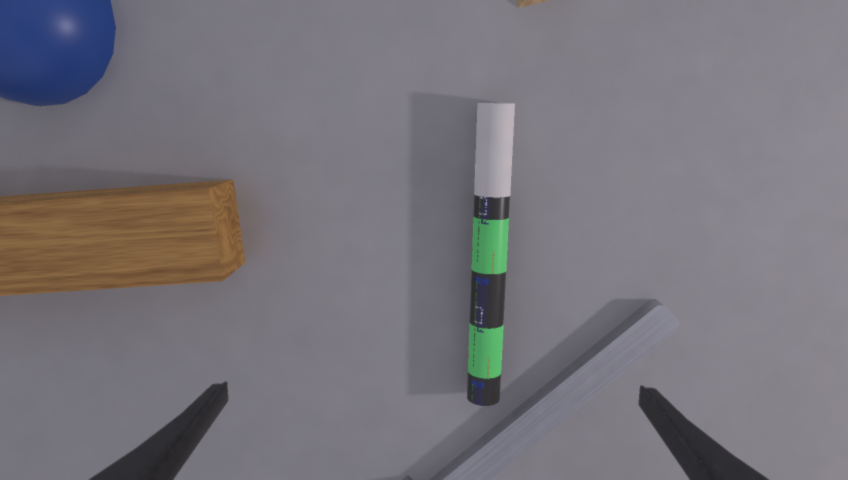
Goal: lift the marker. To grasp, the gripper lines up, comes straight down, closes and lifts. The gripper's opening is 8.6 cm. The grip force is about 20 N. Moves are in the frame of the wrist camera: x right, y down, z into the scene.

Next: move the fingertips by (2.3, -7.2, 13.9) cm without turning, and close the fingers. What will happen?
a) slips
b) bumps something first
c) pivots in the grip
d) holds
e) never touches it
d

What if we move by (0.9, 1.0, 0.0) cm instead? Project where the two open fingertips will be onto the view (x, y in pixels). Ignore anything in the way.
(272, 437) and (684, 442)

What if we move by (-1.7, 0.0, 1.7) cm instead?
(180, 373) and (541, 376)

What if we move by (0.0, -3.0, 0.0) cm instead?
(228, 248) and (638, 250)

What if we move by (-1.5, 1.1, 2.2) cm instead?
(197, 411) and (545, 415)

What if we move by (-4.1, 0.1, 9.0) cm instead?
(198, 330) and (435, 332)

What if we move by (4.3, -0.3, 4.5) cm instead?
(430, 338) and (732, 341)
